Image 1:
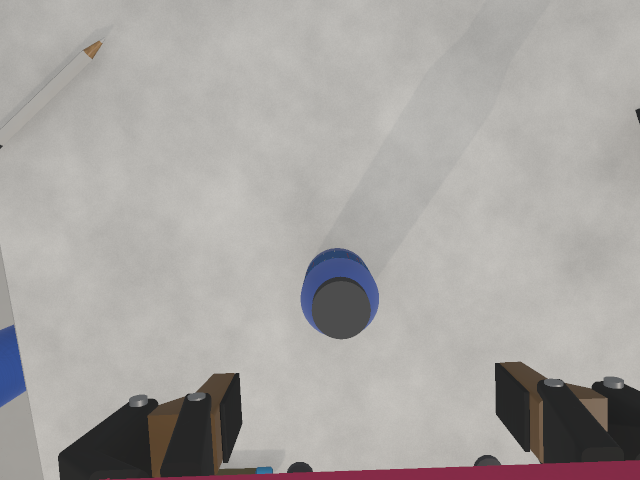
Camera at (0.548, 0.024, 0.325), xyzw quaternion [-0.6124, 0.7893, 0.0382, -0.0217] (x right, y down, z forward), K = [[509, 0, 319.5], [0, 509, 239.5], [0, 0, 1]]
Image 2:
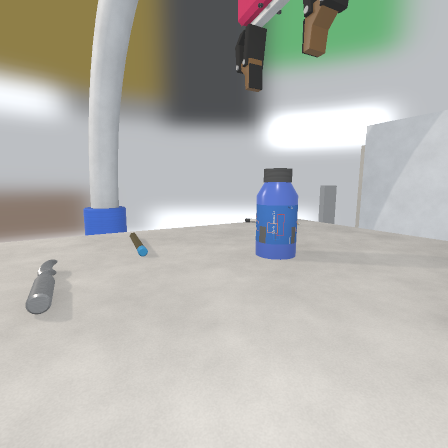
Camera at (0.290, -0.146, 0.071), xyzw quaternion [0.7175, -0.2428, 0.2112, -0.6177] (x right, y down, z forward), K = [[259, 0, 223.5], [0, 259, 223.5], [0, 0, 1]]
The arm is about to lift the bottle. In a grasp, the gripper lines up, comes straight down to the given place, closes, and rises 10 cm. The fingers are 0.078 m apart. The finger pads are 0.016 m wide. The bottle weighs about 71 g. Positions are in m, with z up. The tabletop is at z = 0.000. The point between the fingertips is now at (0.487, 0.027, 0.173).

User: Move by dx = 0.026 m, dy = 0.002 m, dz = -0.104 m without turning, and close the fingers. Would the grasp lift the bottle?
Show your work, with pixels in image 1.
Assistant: Open fingertips: (258, 269) and (412, 263)
Their height above the table: 0.069 m
Way in: clear.
The fingers overlap it by 0.019 m from their tips.
They meet a corner or a slope.
That's too steep for friction to hold.
Answer: No
